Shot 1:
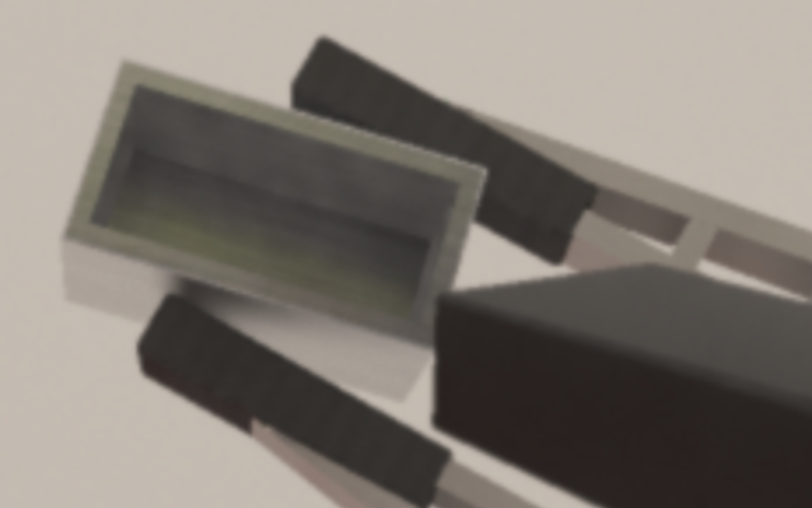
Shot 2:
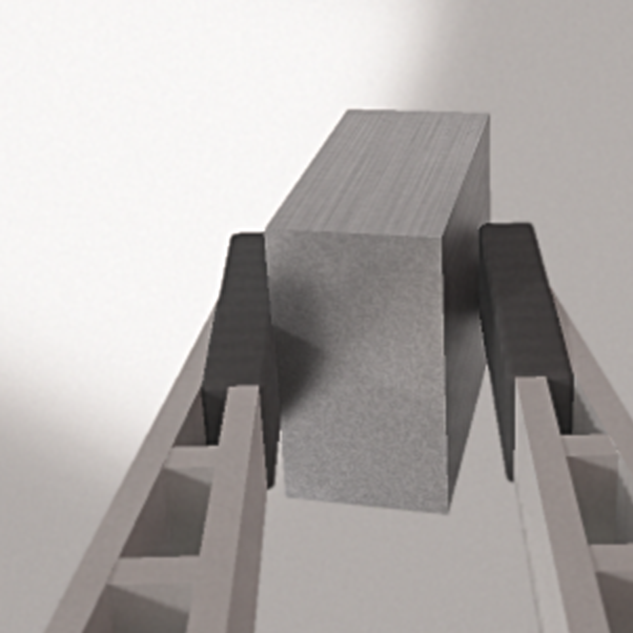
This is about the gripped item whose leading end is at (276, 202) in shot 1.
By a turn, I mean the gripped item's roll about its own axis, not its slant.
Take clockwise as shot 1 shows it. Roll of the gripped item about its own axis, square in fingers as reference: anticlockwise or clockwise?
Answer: Anticlockwise
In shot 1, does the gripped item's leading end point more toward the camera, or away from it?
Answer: Toward
